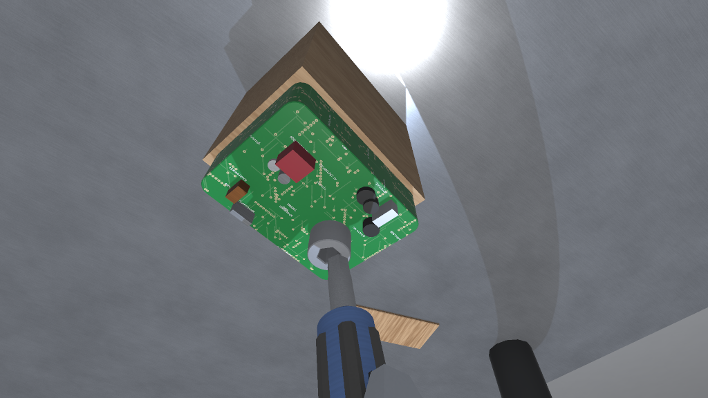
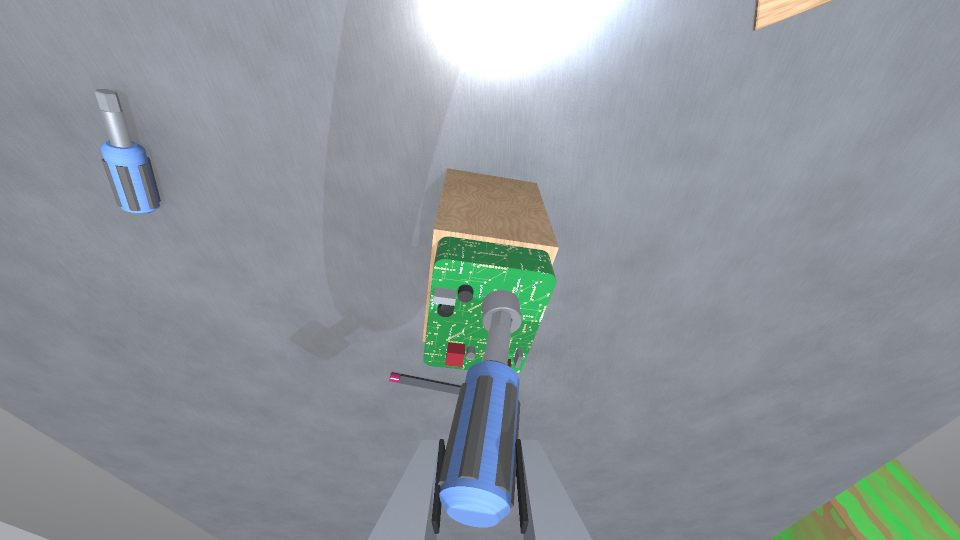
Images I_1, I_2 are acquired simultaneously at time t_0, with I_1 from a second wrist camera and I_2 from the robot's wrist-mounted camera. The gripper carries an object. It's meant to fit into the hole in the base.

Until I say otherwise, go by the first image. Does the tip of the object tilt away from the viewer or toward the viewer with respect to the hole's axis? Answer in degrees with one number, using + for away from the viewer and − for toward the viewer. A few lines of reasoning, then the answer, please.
If it were straight, the object would be seen about 46° from end-on
It's seen about 41° from end-on
Its tail end leans 46 - 41 = 5° toward the viewer, so its tip points away from the viewer
Answer: 5

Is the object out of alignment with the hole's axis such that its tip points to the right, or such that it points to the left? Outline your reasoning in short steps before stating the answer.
Tip at (337, 261)
50 mm back along its center line: (351, 369)
If it were straight, that would be at (331, 379)
The difference has a component of 19.1 px to the right
At about 3.23 px/mm, that's 19.1 / 3.23 = 5.9 mm
Its tail end leans asin(5.9 / 50) = 7° that way, so its tip points to the left
Answer: left

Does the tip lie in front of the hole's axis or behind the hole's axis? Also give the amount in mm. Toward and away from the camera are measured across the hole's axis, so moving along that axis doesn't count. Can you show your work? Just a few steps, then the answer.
The first image: tip at (337, 261), hole at (328, 255)
The second image: tip at (502, 317), hole at (502, 322)
Let g be the gap along the axis, d the offset away from the first image's camera, and s the offset to the right in the first image
s ≈ 3.7 mm
In the first image it looks 2.3 mm out along the axis: 0.71 g + 0.7 d - 0.01 s = 2.3
In the second image it looks -2.4 mm out along the axis: 0.72 g - 0.35 d - 0.6 s = -2.4
Solving: g = 0.9 mm, d = 2.4 mm
Answer: behind, 2.4 mm

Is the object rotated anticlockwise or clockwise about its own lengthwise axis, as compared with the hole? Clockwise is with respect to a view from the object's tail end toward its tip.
anticlockwise
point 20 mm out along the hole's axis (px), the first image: (325, 294)
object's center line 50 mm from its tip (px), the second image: (486, 419)
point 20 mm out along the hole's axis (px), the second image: (504, 357)
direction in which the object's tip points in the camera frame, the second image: [0.16, -0.57, 0.81]
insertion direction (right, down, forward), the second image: [0.00, -0.60, 0.80]
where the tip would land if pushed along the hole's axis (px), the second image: (501, 315)
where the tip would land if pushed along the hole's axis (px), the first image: (337, 260)

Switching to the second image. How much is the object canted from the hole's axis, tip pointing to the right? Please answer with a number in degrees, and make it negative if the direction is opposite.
9

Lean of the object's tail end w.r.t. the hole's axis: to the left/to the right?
left
